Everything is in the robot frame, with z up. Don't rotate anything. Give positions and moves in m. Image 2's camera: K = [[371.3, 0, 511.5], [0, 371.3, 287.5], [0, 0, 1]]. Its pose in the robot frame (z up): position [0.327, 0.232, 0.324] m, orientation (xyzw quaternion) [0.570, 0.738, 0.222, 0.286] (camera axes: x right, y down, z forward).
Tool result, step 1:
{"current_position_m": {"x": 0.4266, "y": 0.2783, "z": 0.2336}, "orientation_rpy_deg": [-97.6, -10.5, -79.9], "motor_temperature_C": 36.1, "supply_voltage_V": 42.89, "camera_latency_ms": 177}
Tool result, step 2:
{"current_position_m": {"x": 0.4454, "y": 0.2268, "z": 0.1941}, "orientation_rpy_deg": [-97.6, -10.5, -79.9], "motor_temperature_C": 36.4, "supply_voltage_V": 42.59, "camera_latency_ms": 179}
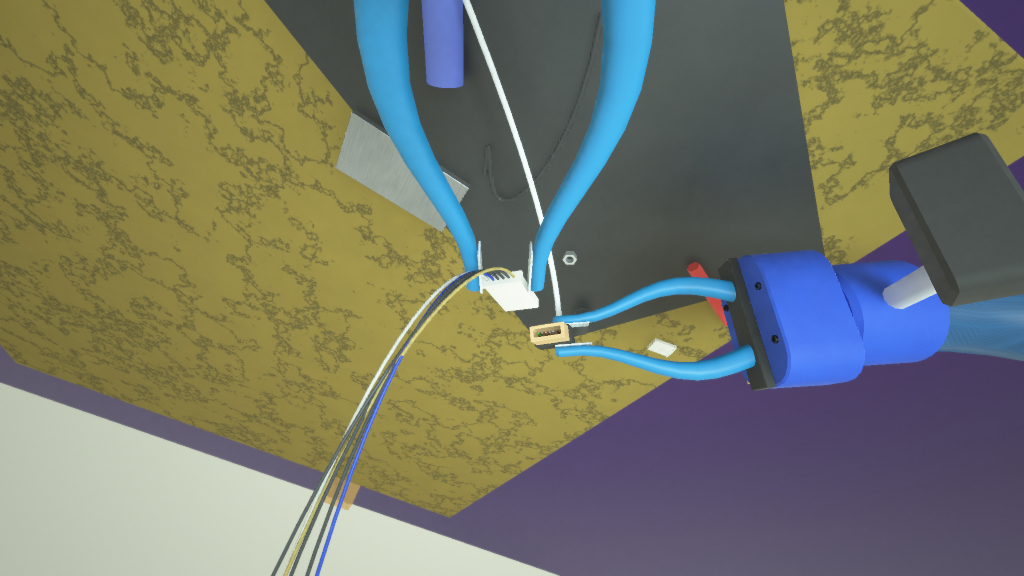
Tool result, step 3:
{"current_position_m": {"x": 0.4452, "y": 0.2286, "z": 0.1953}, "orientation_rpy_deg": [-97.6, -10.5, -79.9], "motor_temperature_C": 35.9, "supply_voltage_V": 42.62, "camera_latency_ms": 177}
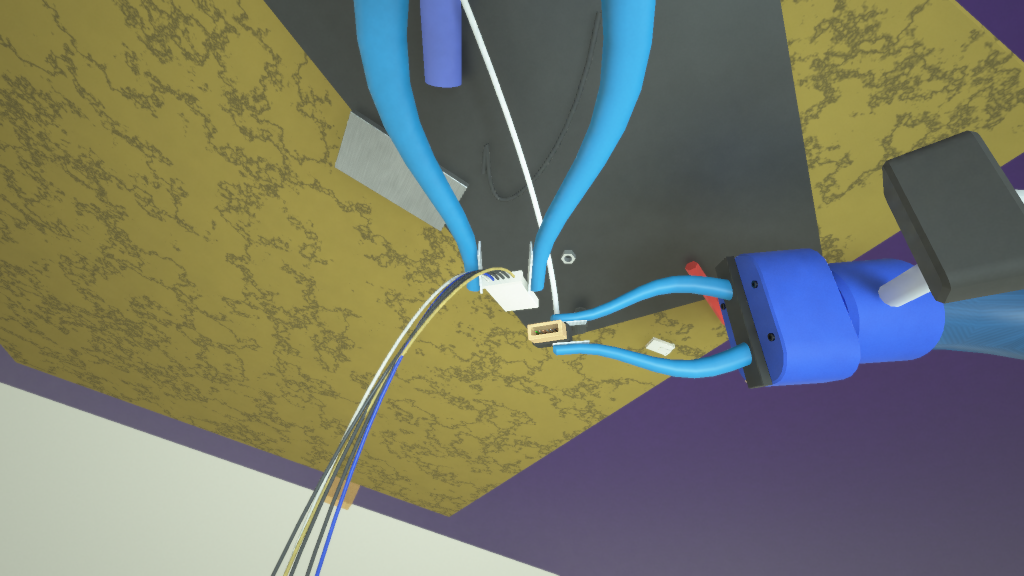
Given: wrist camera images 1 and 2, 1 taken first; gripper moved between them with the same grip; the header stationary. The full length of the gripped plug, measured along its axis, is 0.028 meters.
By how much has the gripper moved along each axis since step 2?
{"x": -0.0002, "y": 0.0018, "z": 0.0012}
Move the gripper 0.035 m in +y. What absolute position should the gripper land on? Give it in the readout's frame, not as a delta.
{"x": 0.4452, "y": 0.2636, "z": 0.1953}
